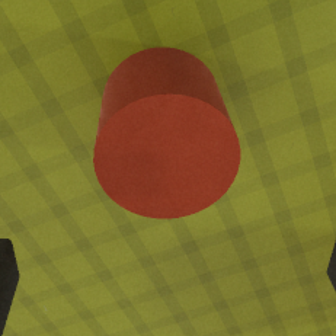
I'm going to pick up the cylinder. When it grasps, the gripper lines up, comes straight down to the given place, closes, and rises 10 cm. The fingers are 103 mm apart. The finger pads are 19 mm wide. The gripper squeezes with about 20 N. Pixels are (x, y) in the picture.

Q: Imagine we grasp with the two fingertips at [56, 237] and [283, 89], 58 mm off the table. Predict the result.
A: The fingers miss it, and close on air.
